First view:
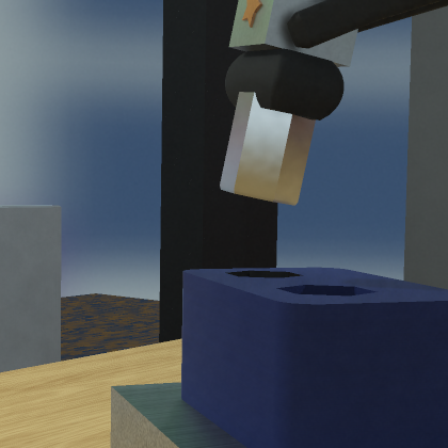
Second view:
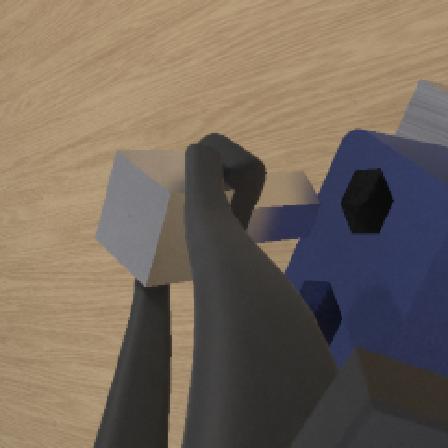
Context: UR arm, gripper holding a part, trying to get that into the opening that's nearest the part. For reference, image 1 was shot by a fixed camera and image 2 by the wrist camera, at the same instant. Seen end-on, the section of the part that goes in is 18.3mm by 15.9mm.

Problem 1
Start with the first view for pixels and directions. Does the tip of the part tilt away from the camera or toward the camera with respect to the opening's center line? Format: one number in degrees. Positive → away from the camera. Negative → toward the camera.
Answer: +1
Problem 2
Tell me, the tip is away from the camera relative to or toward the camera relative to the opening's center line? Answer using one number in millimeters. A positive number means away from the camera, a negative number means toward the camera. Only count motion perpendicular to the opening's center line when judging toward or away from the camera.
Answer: -6.2
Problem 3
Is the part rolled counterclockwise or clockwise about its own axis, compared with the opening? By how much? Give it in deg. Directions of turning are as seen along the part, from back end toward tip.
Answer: Counterclockwise, 1°
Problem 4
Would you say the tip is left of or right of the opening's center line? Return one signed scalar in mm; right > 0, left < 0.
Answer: -1.8
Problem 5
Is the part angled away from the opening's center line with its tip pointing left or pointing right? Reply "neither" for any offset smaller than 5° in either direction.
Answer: Left
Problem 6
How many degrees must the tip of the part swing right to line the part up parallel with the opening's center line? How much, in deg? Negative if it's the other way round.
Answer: +11
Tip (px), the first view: [257, 197]
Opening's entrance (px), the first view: [264, 274]
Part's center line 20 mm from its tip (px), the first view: [276, 110]
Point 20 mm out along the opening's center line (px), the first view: [265, 189]
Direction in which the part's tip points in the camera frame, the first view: [-0.21, 0.97, 0.09]
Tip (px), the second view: [294, 204]
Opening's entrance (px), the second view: [366, 201]
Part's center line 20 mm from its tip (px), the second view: [234, 209]
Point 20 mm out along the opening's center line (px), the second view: [305, 193]
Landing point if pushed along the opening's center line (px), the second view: [349, 212]
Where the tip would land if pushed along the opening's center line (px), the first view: [256, 276]
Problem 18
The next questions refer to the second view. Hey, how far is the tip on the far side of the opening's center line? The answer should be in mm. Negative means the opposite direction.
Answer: +5.6
